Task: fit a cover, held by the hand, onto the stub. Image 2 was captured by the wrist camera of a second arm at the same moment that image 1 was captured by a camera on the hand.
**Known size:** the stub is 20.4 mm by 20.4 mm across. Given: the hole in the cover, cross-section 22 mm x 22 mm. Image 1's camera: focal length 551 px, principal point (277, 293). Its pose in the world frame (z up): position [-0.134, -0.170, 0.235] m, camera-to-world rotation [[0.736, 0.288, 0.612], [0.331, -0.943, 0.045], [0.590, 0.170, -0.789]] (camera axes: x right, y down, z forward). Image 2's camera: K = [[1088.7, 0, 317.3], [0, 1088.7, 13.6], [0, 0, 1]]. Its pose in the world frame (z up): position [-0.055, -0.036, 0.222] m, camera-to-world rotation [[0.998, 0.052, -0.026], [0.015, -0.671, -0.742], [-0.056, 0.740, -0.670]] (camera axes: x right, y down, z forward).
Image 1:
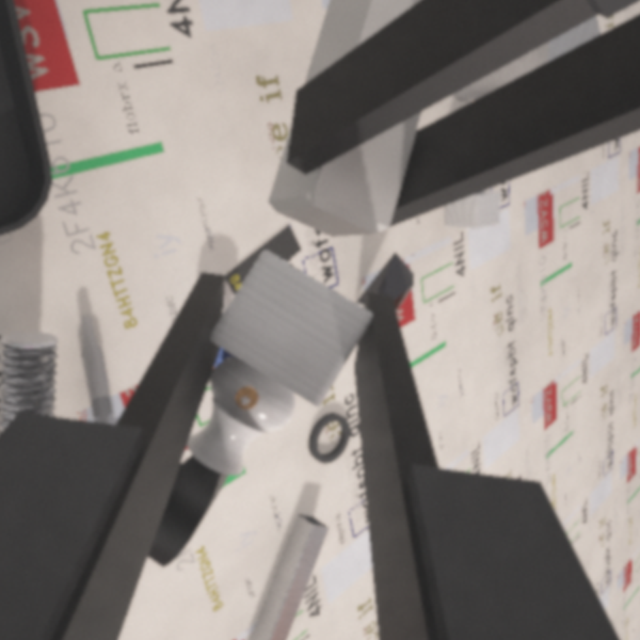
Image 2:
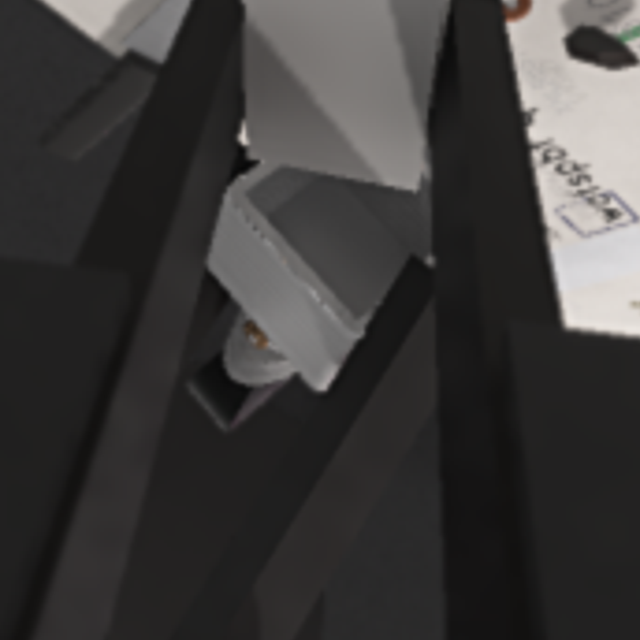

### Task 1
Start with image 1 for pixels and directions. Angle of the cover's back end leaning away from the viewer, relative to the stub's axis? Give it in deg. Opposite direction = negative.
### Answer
-1
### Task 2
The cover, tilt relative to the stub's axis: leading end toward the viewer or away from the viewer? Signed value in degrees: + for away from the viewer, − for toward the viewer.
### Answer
1
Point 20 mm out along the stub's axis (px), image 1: (299, 307)
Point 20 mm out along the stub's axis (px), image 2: (342, 217)
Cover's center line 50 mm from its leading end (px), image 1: (194, 488)
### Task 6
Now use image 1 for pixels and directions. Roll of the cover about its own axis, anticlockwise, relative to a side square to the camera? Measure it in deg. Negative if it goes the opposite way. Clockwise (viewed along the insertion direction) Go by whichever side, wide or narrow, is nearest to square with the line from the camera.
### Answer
2
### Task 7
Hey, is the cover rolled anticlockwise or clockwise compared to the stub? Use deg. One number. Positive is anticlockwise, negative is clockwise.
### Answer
32
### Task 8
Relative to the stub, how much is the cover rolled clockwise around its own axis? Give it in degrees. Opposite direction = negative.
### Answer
-32
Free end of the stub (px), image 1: (323, 222)
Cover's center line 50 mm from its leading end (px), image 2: (284, 338)
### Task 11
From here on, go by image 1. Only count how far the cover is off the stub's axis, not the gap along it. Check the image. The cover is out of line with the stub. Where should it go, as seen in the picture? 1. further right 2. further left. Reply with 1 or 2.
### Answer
2
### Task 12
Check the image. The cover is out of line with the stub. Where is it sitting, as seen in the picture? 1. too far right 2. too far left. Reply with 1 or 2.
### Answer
1
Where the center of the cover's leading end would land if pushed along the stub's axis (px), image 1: (334, 225)
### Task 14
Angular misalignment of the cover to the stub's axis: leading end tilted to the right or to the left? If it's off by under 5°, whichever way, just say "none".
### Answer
Right
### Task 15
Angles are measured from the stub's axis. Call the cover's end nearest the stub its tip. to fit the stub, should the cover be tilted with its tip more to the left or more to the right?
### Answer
left
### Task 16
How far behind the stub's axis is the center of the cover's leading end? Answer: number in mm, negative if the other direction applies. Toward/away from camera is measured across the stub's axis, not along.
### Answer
0
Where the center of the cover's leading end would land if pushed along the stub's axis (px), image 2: (363, 133)
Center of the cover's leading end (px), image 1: (316, 290)
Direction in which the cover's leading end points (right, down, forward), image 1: [0.53, -0.84, 0.11]
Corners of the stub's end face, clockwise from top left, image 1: (276, 212), (314, 205), (373, 233), (331, 237)
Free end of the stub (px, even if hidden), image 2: (348, 121)
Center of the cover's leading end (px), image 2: (357, 207)
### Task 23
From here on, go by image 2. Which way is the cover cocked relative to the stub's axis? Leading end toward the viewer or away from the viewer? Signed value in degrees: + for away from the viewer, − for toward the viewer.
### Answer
-9
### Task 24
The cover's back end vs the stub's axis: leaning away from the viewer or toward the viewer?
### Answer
Away
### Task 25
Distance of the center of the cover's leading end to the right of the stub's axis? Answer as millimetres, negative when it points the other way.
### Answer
2
